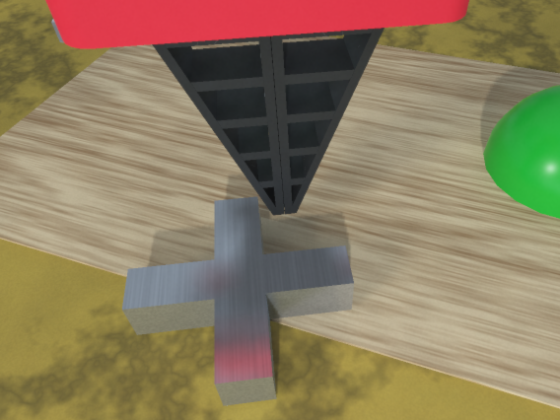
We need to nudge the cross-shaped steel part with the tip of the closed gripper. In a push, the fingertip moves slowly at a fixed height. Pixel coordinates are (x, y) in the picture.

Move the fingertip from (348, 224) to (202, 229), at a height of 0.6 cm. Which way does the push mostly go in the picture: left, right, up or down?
left

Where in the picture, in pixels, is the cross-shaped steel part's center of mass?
(242, 289)

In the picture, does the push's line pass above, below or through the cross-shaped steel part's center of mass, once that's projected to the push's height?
Above it

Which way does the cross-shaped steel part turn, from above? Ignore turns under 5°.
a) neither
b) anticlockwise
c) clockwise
b
